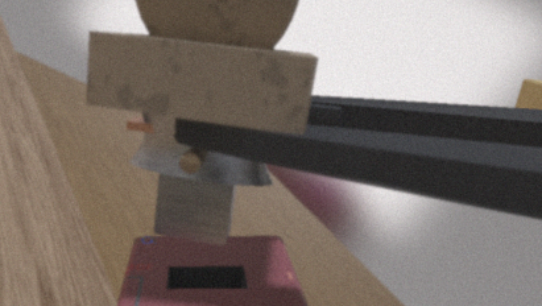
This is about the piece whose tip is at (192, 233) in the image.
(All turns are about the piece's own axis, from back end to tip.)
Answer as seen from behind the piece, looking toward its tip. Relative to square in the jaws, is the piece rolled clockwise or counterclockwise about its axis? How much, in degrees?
0°
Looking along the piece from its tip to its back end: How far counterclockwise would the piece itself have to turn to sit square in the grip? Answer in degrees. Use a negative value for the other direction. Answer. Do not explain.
0
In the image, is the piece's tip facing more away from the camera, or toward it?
away
